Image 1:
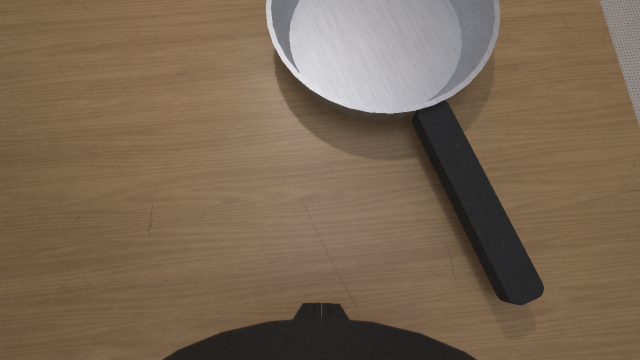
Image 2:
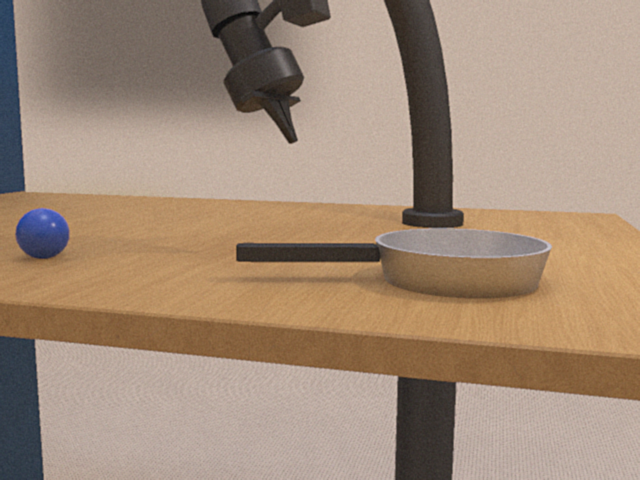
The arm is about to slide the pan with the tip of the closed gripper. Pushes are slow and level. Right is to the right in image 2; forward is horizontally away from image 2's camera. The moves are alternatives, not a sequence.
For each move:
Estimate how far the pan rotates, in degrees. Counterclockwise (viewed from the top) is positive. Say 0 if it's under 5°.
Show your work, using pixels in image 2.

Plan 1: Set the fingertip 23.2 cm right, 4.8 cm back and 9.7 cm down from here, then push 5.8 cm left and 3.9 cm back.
Center of mass: [449, 267]
Path: [523, 243] to [474, 249]
The line of the push goes through the center of mass.
That leaves almost no lever to turn it.
Answer: 0

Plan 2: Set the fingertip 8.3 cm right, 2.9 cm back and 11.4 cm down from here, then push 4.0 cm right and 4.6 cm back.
Center of mass: [449, 267]
Path: [372, 255] to [417, 264]
Looking along the push, its line passes 0.1 cm left of the center of mass.
That leaves almost no lever to turn it.
Answer: 0
